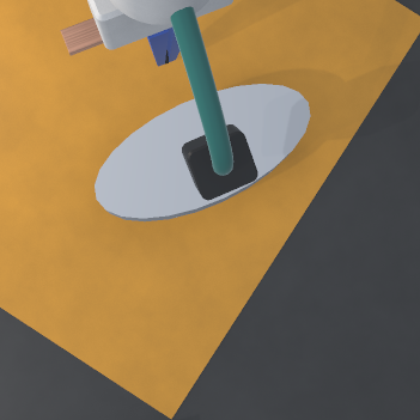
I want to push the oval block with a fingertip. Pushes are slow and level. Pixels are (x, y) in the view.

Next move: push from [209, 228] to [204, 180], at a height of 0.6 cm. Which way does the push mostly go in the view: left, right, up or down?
up

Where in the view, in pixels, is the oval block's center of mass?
[202, 154]

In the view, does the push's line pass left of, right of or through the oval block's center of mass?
Through it

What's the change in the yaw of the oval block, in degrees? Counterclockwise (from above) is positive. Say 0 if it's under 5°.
0
